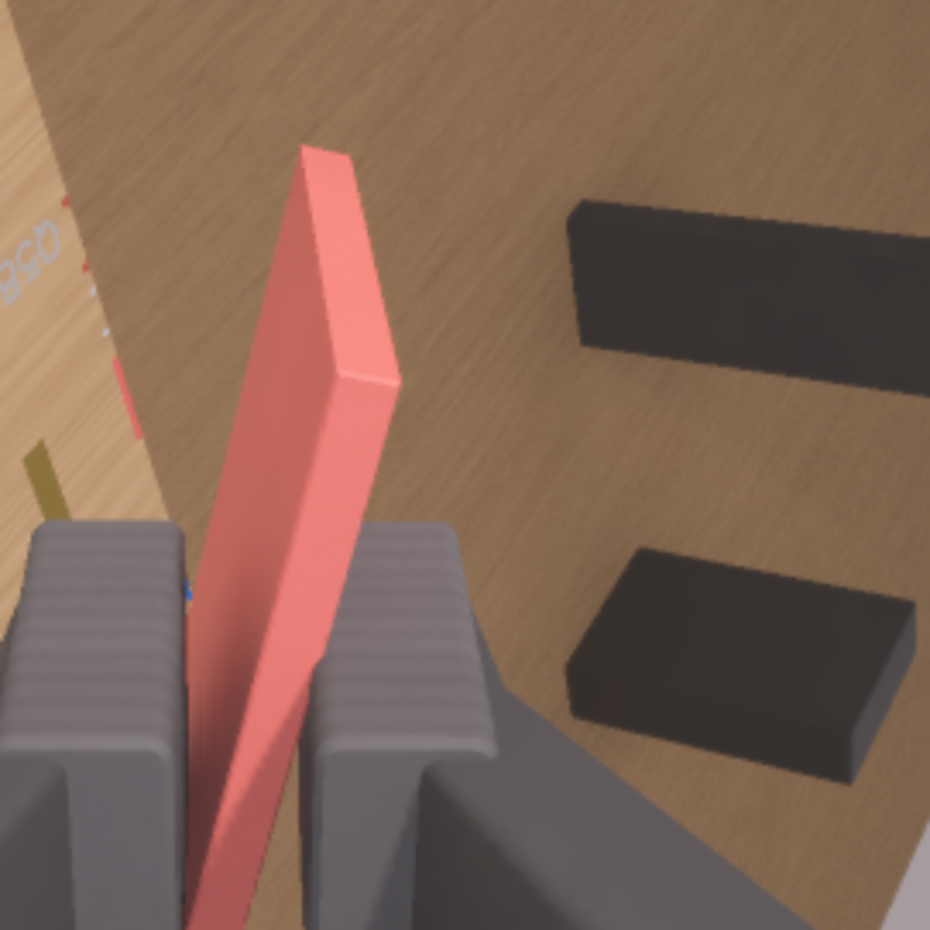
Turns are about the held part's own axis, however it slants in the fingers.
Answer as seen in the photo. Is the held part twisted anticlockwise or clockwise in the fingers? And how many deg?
13° clockwise

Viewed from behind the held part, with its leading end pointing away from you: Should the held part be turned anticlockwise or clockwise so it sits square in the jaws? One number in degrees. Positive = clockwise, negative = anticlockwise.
-13
